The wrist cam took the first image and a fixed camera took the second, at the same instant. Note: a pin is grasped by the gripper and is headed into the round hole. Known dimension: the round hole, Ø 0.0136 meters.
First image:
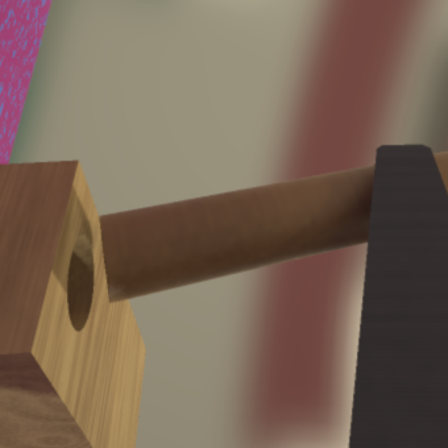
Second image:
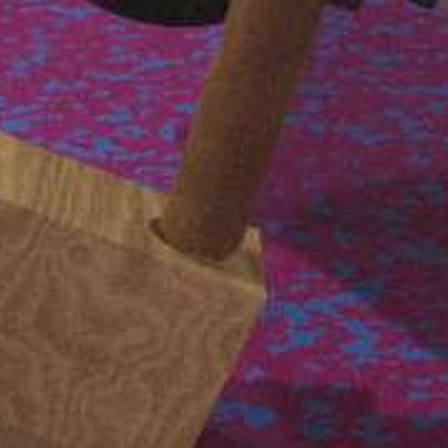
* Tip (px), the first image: (104, 259)
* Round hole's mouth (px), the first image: (81, 281)
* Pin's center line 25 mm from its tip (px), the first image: (262, 225)
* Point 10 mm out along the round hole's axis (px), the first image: (150, 277)
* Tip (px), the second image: (201, 231)
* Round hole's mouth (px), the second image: (188, 239)
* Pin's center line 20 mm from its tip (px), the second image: (236, 127)
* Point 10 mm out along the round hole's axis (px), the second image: (215, 183)
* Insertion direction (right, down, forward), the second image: [-0.33, 0.81, 0.49]
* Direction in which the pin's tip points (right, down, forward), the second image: [-0.15, 0.70, 0.70]
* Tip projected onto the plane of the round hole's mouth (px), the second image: (193, 248)
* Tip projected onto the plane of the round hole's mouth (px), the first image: (84, 260)
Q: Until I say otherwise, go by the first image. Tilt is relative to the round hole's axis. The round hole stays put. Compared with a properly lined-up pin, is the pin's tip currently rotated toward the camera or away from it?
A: The tip is rotated 14.9° toward the camera.
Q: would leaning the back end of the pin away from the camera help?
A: no
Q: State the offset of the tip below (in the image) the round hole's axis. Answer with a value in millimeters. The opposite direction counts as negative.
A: -3
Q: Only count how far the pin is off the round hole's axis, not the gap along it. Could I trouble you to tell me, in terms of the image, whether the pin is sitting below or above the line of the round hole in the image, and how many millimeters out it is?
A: Above, 3 mm
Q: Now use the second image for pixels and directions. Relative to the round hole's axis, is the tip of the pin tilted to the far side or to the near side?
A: Far side
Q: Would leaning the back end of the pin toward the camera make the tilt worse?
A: Yes
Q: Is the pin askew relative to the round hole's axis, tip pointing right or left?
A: Right
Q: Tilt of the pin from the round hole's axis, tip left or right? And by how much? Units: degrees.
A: 5.4° right
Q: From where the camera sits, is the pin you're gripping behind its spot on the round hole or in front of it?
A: In front
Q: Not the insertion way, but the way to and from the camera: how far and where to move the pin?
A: 3 mm farther from the camera
